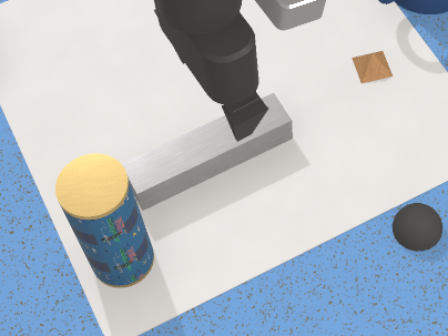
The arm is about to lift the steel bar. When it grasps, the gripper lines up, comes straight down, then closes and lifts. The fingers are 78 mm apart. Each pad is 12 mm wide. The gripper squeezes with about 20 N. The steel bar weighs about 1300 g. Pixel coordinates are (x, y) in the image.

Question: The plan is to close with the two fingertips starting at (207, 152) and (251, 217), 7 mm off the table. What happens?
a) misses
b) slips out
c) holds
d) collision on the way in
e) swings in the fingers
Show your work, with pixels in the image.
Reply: Way in: a finger hits the steel bar at (197, 138).
Answer: d
